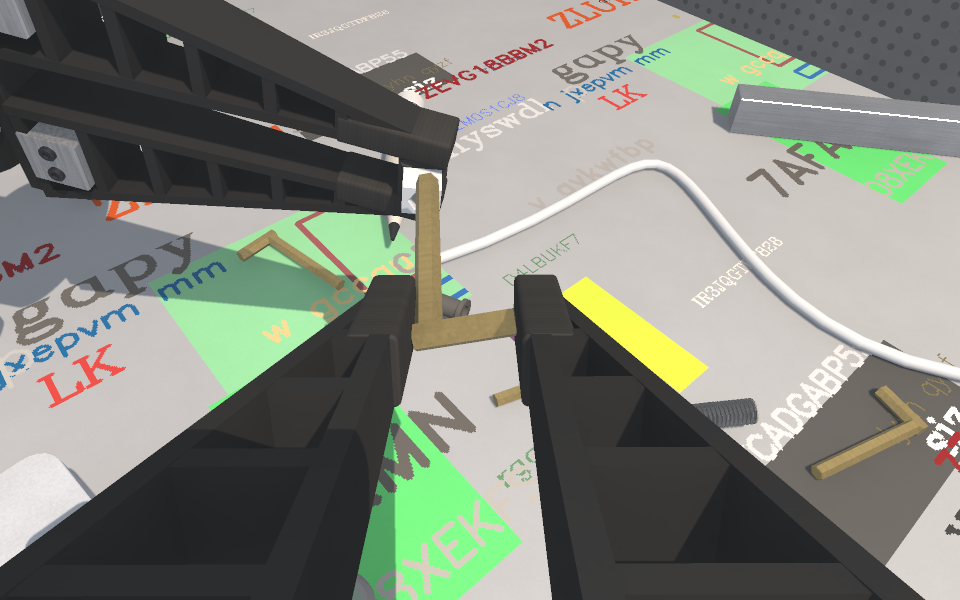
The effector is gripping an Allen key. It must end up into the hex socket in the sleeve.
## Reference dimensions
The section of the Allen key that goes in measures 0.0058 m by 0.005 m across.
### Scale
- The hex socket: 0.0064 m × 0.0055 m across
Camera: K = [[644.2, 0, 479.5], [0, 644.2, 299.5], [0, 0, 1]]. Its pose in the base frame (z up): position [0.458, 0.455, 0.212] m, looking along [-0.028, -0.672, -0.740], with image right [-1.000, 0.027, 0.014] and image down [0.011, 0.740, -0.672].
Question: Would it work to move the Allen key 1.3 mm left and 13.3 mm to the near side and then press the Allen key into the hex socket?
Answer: Not yet. That move goes the wrong way. Tilt the Allen key's back end 6° to the far side, pivoting on its tip. Twist it 17° clockwise, as seen from its back end. Move the Allen key 1.3 mm left and 13.3 mm to the far side. Then push it straight in.

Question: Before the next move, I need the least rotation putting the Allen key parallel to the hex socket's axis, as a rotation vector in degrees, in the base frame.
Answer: [-5, 0, -2]

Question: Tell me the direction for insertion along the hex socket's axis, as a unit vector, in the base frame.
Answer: [0.00, -1.00, 0.09]

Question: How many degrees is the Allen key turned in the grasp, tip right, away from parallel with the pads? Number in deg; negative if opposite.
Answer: -3

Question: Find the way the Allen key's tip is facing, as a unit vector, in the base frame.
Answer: [0.03, -1.00, 0.00]

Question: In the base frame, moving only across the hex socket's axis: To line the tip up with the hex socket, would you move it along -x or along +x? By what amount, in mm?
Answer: +x, 2.4 mm

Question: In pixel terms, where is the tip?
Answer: (427, 180)

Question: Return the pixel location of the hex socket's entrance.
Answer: (421, 201)

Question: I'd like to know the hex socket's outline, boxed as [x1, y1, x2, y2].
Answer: [409, 194, 432, 209]

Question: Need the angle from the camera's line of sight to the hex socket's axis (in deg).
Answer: 45°

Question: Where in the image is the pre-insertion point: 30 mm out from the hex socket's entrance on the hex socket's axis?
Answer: (417, 290)

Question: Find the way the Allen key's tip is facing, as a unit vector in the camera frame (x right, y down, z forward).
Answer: [-0.06, -0.74, 0.67]

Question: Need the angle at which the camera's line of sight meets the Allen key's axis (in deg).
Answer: 37°

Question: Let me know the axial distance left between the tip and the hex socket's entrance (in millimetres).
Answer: 6.1 mm

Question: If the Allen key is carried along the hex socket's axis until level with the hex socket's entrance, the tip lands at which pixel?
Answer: (427, 164)
